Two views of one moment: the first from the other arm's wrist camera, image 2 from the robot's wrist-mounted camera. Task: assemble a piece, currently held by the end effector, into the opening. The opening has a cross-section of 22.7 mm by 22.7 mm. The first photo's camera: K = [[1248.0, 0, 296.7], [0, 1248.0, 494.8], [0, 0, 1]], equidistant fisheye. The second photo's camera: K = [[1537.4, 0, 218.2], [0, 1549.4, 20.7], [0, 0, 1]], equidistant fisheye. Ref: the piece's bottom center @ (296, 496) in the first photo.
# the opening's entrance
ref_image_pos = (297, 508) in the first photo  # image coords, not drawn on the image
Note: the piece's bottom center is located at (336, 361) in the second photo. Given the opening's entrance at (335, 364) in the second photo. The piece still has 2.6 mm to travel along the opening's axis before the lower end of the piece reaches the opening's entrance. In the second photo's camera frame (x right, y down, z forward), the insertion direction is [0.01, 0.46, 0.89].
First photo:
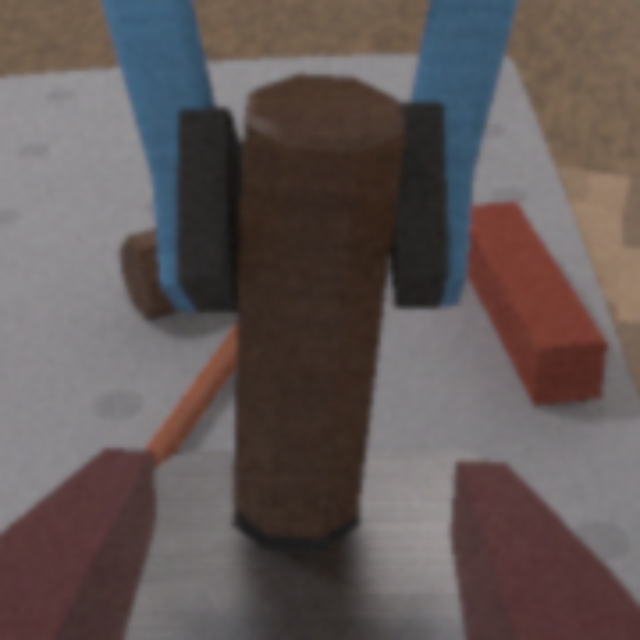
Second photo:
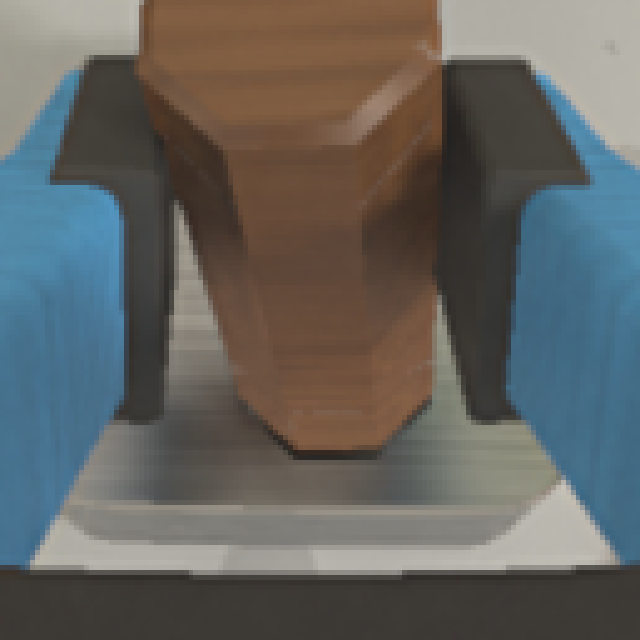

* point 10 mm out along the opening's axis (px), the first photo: (294, 464)
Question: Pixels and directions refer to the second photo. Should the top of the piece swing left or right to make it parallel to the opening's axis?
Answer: right
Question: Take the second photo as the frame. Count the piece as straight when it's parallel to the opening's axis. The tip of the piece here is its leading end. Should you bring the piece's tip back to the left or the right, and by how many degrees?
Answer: The left, 7.0°
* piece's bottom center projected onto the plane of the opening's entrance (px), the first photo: (297, 507)
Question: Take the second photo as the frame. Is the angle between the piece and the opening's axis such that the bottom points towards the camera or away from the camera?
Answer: towards
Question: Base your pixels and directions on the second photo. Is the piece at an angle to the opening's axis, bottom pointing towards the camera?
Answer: yes
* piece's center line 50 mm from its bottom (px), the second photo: (310, 167)
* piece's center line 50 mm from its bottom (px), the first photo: (313, 260)
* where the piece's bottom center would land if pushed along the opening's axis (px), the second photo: (335, 366)
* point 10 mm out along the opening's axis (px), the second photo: (340, 341)
